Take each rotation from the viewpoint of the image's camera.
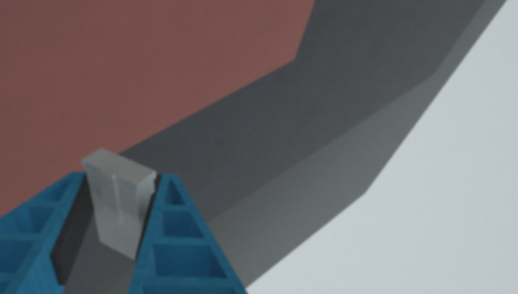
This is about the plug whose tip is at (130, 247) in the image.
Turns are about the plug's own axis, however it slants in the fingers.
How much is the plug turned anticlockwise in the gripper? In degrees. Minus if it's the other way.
-32
